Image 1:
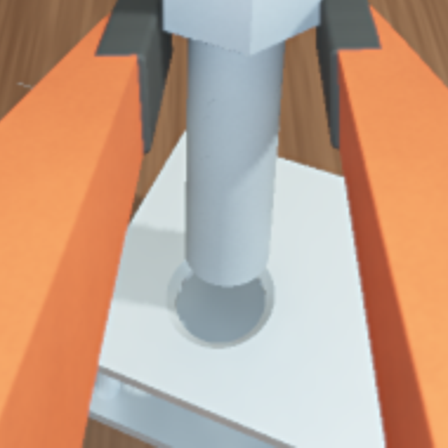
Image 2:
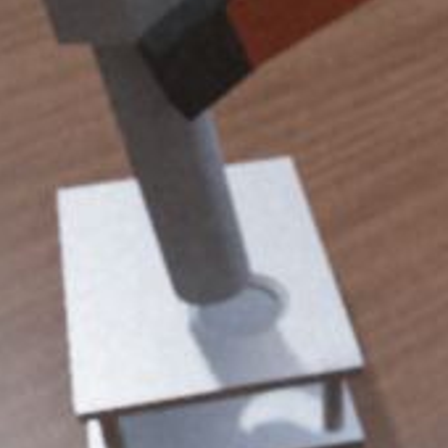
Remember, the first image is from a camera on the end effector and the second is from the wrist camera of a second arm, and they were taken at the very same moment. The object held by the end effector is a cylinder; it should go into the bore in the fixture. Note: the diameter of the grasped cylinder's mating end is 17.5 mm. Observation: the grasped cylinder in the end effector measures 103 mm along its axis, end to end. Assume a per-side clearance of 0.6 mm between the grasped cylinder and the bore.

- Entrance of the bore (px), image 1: (220, 294)
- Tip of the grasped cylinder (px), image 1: (227, 250)
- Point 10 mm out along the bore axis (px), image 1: (218, 266)
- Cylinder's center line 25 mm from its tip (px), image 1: (231, 159)
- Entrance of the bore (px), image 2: (238, 303)
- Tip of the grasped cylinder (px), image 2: (212, 279)
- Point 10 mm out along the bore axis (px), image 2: (235, 266)
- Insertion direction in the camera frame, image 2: [0.05, 0.72, 0.70]
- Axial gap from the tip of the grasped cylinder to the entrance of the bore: 8 mm
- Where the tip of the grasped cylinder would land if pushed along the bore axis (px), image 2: (215, 308)
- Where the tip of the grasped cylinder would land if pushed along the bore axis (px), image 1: (228, 272)
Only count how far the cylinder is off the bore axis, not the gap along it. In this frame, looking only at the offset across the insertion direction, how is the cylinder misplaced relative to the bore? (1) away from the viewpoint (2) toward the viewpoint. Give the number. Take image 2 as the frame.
2
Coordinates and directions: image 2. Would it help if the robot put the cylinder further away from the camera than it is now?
Yes
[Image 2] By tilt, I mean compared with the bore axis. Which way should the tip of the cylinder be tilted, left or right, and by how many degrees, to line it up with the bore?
Left, 8 degrees
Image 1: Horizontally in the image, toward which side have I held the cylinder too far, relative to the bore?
The right.
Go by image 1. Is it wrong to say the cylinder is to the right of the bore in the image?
No
